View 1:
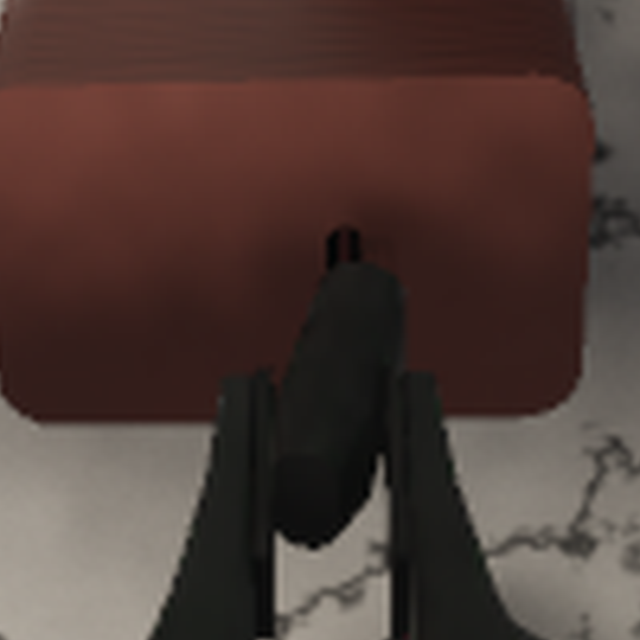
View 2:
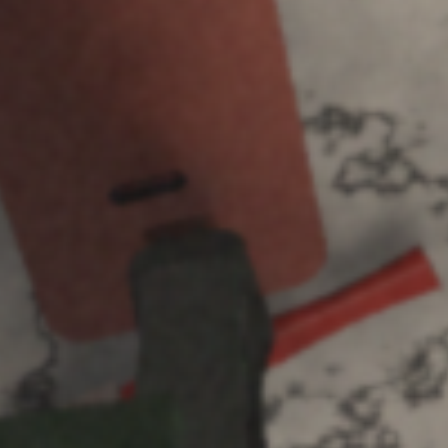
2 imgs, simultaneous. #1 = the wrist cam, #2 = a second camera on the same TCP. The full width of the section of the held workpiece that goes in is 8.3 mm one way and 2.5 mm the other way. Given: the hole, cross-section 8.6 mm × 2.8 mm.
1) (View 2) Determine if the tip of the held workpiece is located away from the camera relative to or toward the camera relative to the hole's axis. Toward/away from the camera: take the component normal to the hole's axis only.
away
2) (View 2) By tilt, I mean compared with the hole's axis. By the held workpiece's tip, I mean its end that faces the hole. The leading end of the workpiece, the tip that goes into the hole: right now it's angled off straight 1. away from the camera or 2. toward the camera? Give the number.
1
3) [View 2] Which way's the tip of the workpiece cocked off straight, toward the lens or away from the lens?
Away
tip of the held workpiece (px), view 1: (380, 279)
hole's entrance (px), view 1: (345, 272)
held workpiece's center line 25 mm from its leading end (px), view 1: (315, 471)
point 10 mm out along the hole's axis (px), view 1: (347, 343)
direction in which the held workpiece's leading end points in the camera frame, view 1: [0.20, -0.41, 0.89]
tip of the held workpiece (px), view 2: (178, 228)
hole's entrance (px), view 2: (147, 188)
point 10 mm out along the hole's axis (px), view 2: (161, 251)
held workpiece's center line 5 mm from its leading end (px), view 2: (184, 252)
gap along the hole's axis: 4.4 mm
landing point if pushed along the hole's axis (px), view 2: (172, 202)
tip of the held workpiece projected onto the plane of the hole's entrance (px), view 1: (378, 249)
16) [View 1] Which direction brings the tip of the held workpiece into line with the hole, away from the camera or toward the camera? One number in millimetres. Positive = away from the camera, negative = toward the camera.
2.0
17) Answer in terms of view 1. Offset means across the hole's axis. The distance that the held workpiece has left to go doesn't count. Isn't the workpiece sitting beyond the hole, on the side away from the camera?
No
